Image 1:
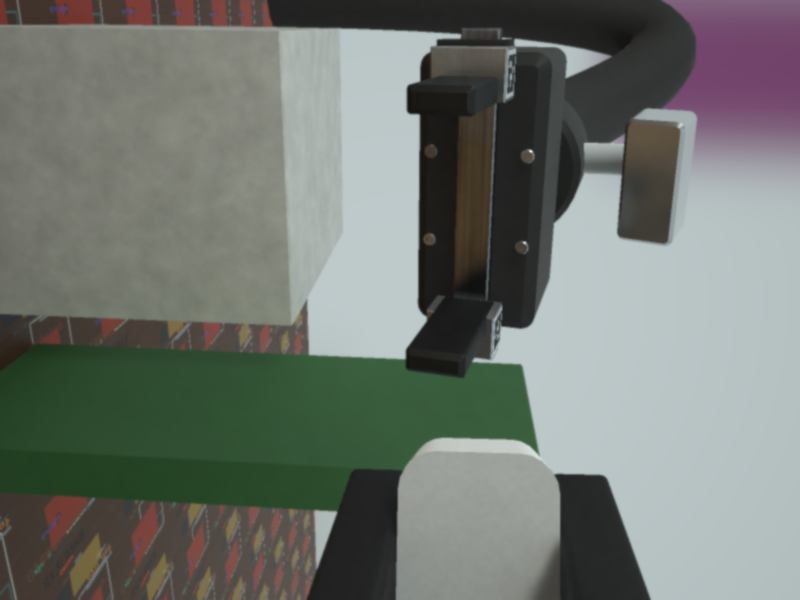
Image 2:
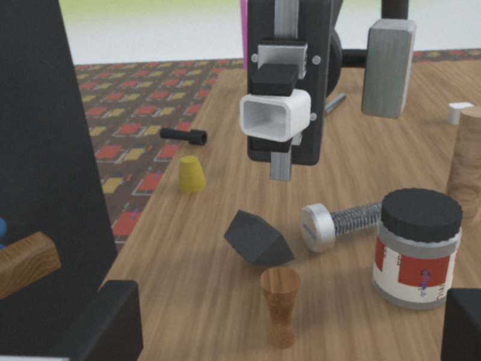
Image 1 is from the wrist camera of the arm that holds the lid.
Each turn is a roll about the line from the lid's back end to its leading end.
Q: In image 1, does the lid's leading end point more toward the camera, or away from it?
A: away
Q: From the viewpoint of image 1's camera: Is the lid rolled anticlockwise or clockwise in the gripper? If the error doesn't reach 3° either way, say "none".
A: none
